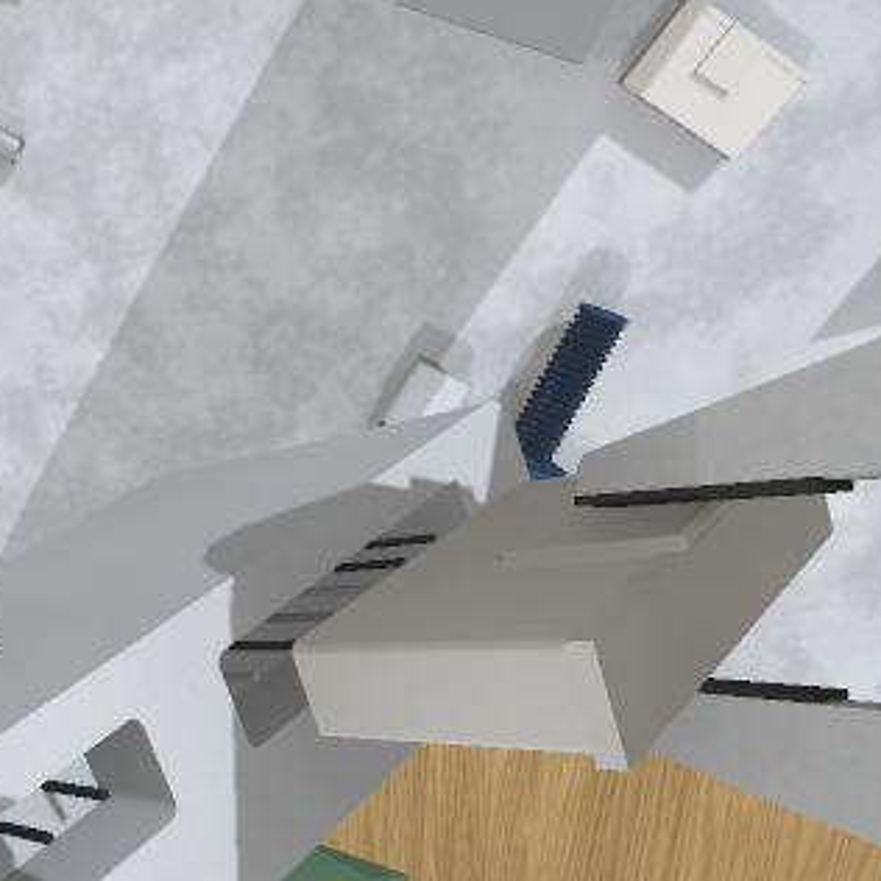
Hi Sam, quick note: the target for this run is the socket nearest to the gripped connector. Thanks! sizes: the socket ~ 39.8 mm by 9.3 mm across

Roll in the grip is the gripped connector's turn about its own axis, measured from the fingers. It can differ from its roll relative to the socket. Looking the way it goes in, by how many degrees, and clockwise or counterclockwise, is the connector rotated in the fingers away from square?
It's rotated 23.9° counterclockwise away from square.
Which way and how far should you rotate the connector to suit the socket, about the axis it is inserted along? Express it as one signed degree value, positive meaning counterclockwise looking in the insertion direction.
+2.2°
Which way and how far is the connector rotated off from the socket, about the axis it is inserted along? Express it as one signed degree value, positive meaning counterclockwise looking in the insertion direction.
-2.2°
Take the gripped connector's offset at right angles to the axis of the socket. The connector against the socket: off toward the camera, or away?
away
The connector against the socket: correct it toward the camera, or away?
toward the camera
